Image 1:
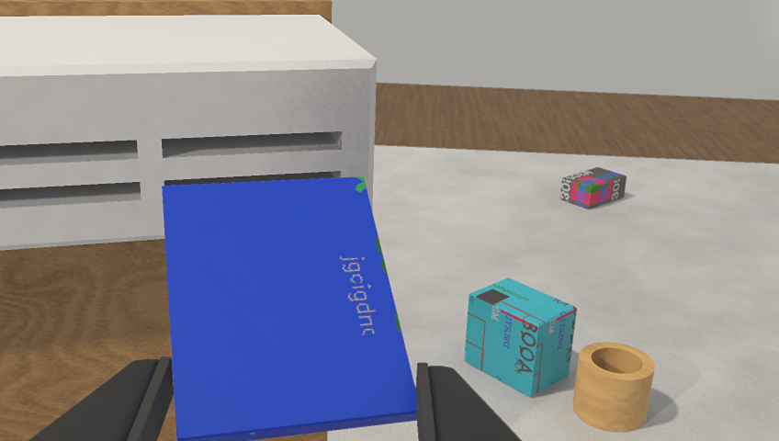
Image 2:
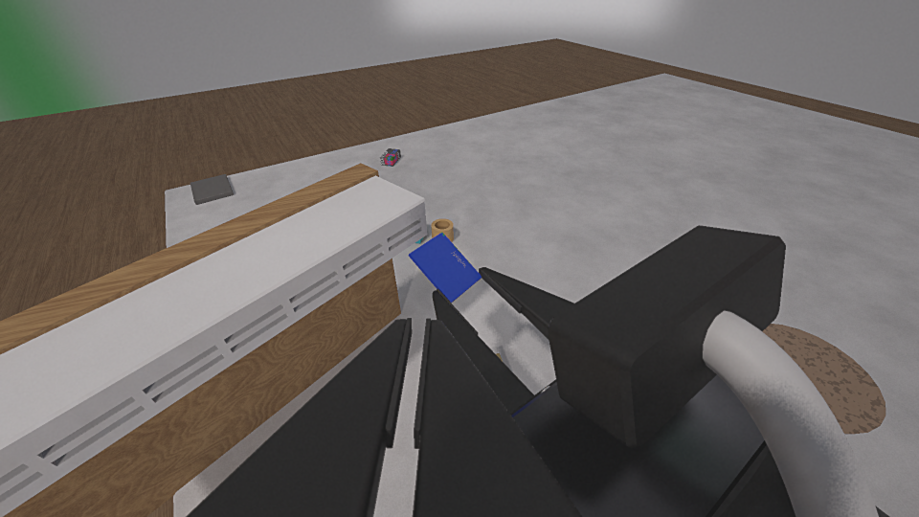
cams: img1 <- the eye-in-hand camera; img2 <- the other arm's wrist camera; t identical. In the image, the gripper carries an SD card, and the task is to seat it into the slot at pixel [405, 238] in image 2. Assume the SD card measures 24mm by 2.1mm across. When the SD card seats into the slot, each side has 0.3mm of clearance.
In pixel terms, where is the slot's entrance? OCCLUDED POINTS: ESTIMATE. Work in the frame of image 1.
(255,184)

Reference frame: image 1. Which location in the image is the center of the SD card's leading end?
(264,185)

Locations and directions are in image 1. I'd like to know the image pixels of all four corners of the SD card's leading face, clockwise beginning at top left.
(161,184), (363,175), (361,186), (162,196)

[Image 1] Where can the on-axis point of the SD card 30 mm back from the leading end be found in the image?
(299,412)

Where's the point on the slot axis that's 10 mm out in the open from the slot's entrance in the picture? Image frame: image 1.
(265,209)

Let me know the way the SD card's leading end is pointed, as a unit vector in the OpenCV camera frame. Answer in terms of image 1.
[-0.20, -0.78, 0.60]

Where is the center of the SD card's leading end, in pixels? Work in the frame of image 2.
(425,243)

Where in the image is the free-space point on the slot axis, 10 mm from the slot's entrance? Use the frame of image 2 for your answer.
(418,245)

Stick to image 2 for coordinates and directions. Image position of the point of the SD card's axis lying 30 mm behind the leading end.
(464,287)

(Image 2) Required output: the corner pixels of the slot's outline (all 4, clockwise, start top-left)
(388,247), (421,226), (421,230), (389,251)

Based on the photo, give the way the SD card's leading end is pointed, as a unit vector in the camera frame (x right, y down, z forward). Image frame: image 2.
[-0.66, -0.74, 0.12]

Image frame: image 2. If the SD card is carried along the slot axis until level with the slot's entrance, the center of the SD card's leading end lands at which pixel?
(403,231)

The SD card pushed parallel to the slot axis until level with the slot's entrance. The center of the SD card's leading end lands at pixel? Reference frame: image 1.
(248,146)

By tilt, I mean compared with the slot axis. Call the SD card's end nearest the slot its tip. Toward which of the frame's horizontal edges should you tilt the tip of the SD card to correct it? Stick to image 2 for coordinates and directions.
Toward the bottom edge

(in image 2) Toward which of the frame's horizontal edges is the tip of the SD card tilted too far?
Toward the top edge

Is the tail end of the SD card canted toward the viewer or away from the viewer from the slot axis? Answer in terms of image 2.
Away

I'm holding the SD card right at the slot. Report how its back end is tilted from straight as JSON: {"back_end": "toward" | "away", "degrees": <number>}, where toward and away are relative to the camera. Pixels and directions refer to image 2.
{"back_end": "away", "degrees": 23}

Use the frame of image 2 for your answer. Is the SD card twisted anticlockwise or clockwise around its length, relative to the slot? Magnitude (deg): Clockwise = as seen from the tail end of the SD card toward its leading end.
0°

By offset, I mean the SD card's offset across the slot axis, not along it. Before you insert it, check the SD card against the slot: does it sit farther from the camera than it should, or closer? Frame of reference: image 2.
Closer

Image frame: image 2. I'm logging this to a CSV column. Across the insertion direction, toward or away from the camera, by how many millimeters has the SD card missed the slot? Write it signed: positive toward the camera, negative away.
4.8

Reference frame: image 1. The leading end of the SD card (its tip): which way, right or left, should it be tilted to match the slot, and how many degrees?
Left, 11°

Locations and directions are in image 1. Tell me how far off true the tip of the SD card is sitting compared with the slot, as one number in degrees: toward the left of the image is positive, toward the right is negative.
-11°
